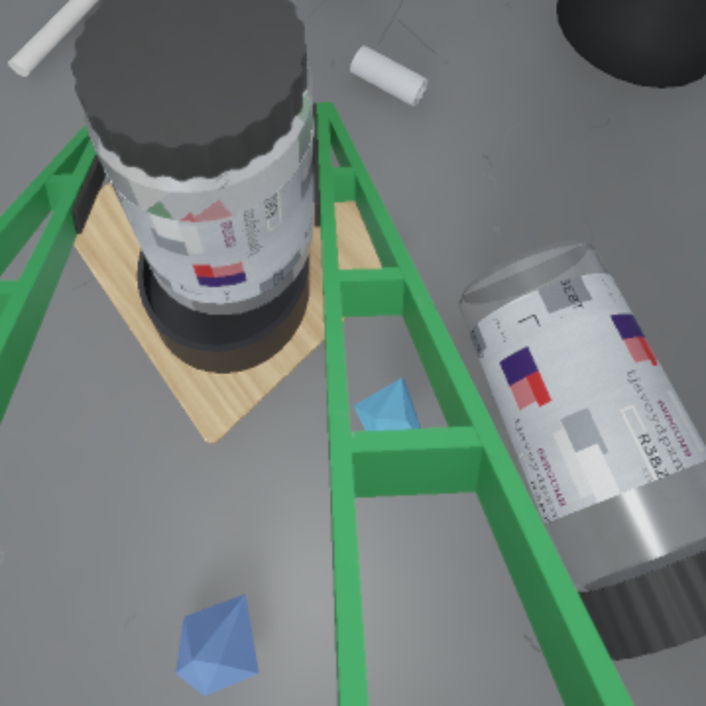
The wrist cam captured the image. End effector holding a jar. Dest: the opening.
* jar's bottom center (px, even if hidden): (231, 231)
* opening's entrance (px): (224, 259)
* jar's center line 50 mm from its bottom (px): (211, 139)
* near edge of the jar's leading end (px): (249, 305)
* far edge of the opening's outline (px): (207, 189)
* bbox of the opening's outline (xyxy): [143, 186, 303, 344]
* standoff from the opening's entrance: 22 mm
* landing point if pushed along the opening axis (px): (237, 261)
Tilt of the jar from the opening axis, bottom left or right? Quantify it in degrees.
0°
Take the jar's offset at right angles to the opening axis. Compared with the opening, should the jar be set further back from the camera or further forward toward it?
Further back
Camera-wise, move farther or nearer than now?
Farther
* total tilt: 0°
